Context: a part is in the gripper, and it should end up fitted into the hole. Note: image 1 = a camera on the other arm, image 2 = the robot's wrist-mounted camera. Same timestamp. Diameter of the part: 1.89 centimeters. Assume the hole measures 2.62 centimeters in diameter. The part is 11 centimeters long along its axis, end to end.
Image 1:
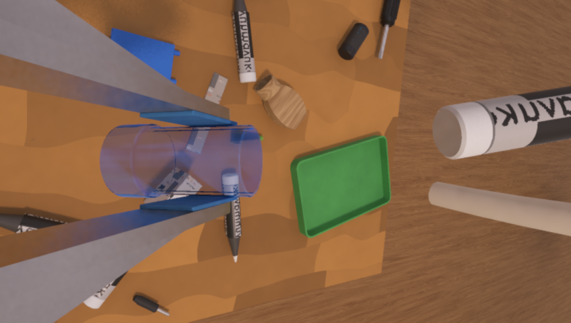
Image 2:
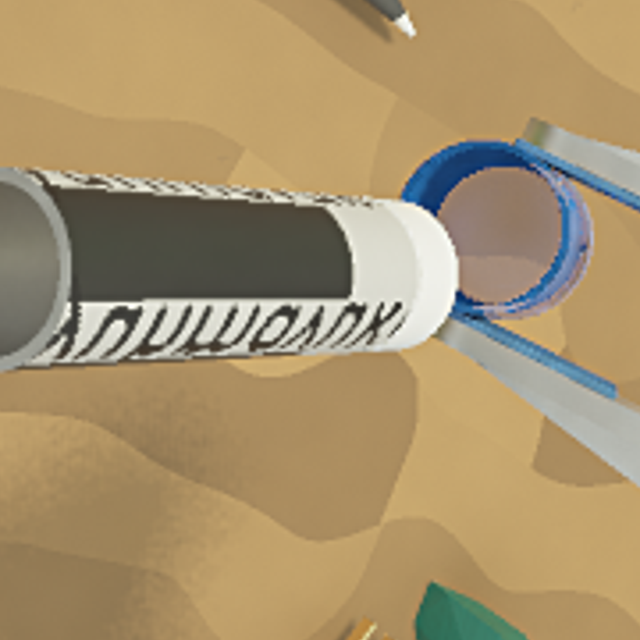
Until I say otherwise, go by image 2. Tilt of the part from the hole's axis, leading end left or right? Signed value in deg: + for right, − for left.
21

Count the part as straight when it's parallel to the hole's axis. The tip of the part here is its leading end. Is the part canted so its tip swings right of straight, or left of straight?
Right

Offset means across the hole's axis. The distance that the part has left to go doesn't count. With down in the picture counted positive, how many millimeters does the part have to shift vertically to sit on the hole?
-8.8 mm

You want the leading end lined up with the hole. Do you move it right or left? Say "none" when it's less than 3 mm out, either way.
right
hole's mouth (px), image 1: (252, 160)
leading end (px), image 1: (446, 133)
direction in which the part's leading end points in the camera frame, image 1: [-0.98, 0.17, -0.09]
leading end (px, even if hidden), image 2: (393, 275)
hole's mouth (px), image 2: (481, 227)
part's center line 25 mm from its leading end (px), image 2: (286, 273)
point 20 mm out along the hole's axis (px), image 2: (468, 222)
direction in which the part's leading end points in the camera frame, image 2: [0.60, -0.01, 0.80]
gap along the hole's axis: 71.4 mm
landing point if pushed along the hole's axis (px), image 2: (456, 280)
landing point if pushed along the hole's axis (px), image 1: (252, 136)
